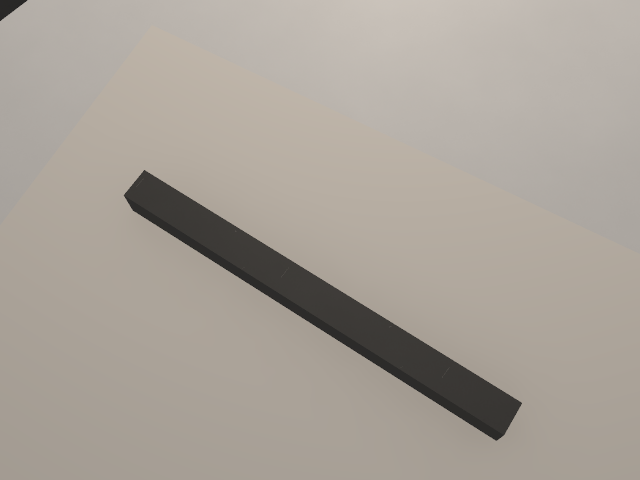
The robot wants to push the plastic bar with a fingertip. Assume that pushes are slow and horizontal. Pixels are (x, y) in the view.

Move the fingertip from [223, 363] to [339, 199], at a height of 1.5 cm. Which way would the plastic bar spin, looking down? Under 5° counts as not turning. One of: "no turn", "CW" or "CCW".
CW
